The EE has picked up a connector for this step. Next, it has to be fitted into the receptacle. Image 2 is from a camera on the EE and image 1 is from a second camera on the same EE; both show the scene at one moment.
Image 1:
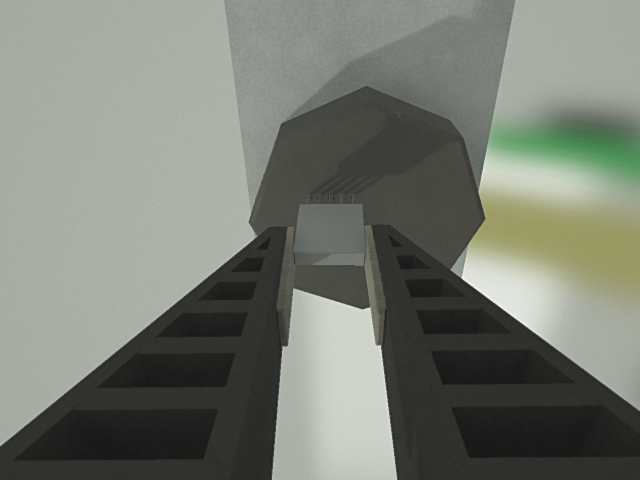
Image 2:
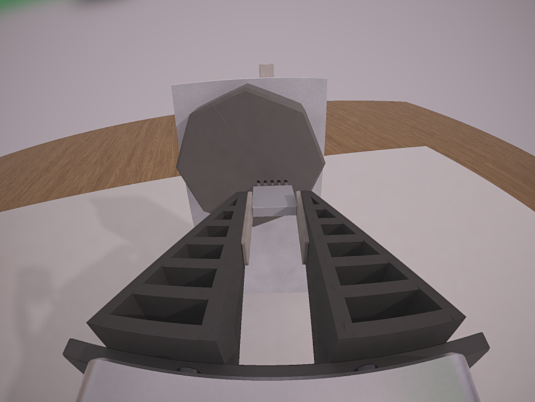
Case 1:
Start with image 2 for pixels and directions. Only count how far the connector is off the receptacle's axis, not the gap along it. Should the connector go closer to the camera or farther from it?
Closer
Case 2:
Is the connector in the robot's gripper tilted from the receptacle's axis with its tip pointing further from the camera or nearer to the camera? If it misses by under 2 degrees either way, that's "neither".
Further
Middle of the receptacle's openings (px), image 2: [271, 181]
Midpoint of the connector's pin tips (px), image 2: [272, 183]
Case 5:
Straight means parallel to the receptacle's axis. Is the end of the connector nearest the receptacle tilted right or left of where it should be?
left
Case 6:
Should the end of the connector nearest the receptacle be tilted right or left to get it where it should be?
right
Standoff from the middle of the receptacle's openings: 0.4 mm
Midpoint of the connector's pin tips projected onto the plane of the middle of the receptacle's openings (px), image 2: [272, 183]
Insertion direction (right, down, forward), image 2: [0.00, -0.51, 0.86]
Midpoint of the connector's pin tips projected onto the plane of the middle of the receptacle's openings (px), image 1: [331, 195]
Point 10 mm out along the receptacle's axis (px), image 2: [272, 191]
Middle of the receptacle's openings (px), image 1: [331, 197]
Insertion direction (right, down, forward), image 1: [0.02, -0.54, 0.84]
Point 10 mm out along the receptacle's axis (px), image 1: [331, 213]
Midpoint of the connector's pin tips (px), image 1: [331, 195]
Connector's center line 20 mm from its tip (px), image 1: [330, 234]
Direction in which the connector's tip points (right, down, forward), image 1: [0.04, -0.62, 0.79]
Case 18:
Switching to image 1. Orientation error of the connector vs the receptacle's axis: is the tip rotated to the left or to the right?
Right
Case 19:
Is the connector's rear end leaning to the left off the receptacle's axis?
Yes
